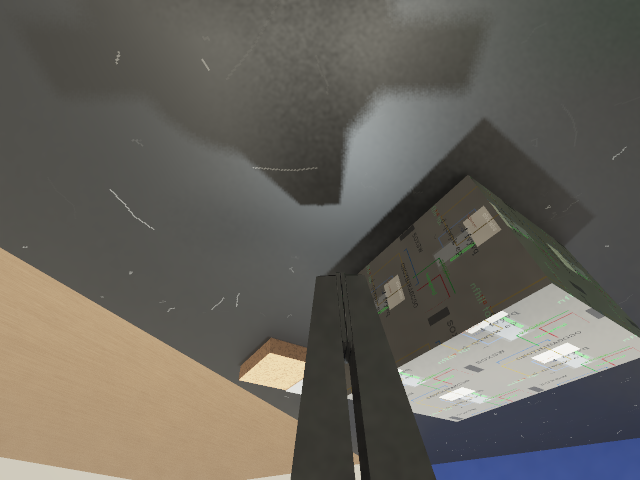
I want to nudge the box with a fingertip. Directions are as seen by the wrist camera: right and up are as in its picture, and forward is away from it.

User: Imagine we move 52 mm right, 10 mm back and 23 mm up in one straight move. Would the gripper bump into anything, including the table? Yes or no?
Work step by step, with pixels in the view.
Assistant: Path of the gripper's tip: [339, 285] to [486, 226]
Height above the table: 44 mm to 37 mm
After 44 mm, a finger hits the box at [501, 311].
Answer: Yes
